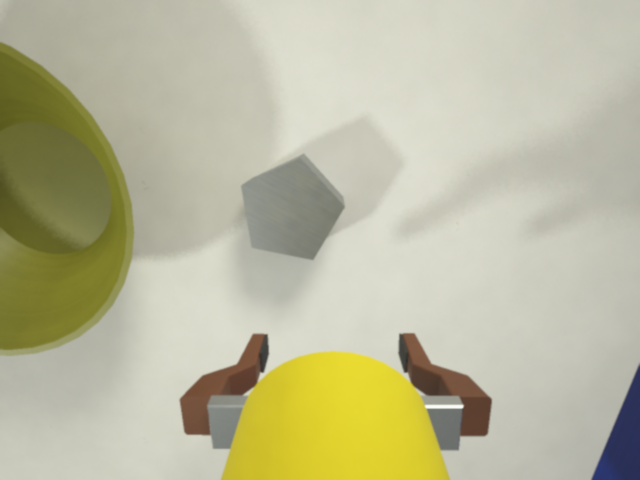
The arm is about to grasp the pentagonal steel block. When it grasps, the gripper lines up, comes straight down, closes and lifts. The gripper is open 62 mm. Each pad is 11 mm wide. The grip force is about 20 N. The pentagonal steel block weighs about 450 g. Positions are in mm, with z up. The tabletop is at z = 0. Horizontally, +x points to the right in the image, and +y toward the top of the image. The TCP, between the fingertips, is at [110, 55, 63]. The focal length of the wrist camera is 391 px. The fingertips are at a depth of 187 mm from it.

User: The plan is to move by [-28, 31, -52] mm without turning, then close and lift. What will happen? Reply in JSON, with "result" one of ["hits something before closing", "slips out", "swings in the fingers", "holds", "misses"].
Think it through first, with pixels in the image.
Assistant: Open fingertips: [232, 248] and [338, 247]
Their height above the table: 11 mm
Way in: clear.
The fingers overlap it by 19 mm from their tips.
They meet a corner or a slope.
That's too steep for friction to hold.
Answer: {"result": "slips out"}

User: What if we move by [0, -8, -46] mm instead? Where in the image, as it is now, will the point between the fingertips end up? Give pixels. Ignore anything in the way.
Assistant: [332, 313]

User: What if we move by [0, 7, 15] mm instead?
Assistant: [333, 348]
